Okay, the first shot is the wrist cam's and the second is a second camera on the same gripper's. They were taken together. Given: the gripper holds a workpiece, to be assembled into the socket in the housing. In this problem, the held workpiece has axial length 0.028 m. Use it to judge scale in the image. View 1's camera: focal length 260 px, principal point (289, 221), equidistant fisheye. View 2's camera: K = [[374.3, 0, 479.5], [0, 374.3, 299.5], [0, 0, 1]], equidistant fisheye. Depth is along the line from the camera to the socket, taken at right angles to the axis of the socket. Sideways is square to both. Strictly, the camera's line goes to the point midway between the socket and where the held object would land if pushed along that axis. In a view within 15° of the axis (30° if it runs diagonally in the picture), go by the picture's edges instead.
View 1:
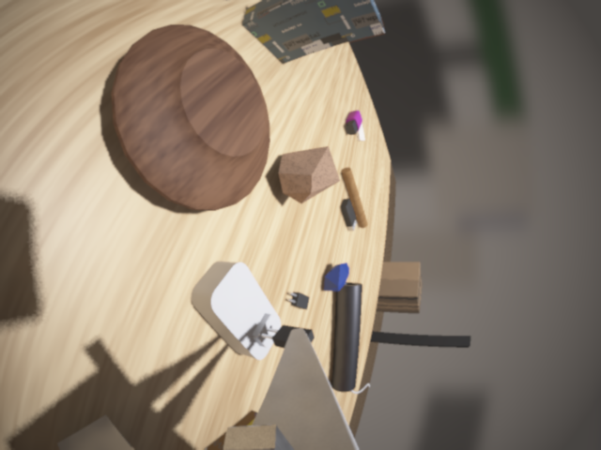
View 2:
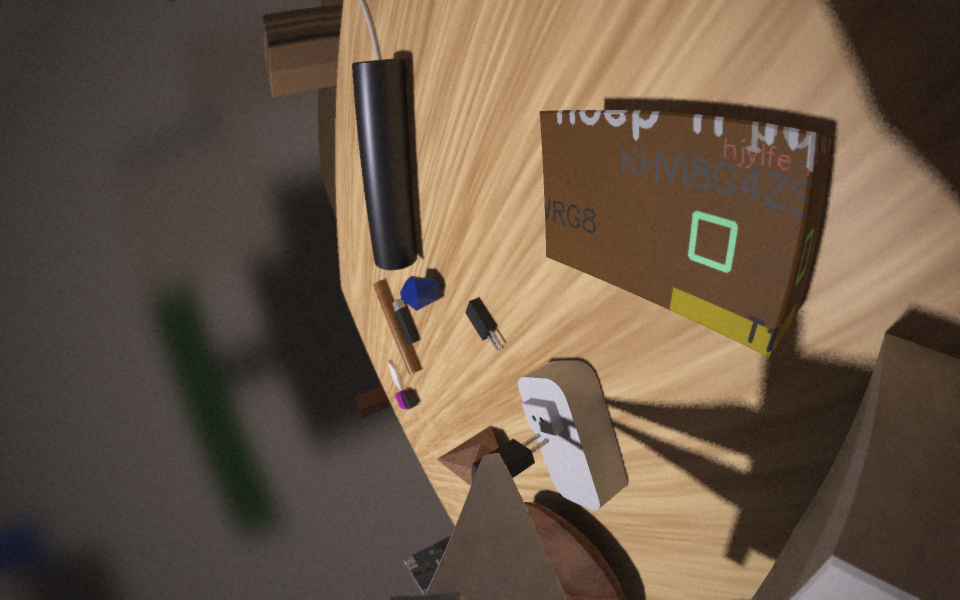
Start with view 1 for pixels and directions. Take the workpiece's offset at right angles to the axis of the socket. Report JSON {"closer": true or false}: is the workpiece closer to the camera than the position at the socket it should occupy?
{"closer": true}
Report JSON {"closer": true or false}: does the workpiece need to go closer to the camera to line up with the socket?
{"closer": false}
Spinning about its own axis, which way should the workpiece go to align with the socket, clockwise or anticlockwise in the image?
It should go anticlockwise.
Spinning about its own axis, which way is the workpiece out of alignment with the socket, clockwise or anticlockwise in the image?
It's out clockwise.
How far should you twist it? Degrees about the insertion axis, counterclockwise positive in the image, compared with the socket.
+15
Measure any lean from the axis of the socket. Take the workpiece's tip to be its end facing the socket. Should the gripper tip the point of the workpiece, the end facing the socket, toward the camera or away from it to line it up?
Toward the camera
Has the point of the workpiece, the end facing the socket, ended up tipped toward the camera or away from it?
Away from it
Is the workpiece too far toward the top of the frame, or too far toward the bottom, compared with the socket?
Too far toward the bottom
